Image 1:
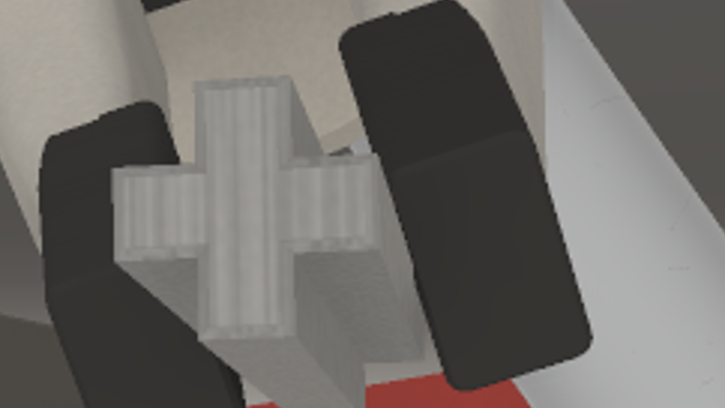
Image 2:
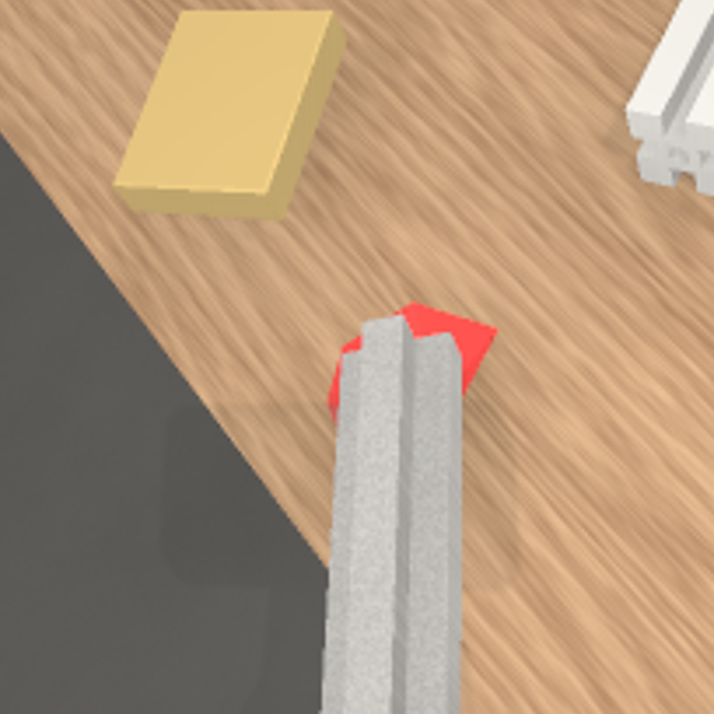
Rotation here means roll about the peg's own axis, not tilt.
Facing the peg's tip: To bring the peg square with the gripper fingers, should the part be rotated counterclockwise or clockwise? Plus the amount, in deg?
counterclockwise, 16°
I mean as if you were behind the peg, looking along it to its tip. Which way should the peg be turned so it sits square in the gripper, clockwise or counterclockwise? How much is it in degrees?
clockwise, 16°
